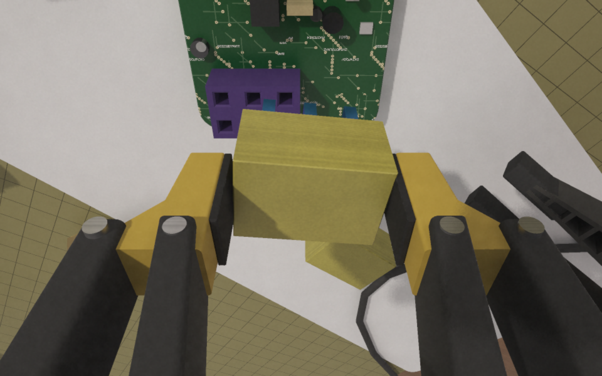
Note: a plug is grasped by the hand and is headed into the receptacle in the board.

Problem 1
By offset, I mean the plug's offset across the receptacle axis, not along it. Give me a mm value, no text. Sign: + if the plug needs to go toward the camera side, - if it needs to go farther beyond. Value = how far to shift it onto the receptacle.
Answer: -14.8
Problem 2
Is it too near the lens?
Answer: Yes
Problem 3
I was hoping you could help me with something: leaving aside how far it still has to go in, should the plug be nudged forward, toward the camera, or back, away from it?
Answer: back
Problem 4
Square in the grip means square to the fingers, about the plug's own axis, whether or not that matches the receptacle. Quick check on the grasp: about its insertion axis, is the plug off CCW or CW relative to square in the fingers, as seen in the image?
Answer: CW
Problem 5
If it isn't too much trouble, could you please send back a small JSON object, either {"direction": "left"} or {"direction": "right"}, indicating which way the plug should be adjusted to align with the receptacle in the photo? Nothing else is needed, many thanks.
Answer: {"direction": "left"}
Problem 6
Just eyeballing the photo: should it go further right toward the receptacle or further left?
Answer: It should go further left.
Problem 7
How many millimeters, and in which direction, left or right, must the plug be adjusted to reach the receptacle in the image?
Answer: 18.2 mm, left
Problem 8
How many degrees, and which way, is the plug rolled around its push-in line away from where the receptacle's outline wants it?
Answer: 6° clockwise.
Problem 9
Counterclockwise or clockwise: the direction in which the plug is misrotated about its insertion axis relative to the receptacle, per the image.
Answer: clockwise
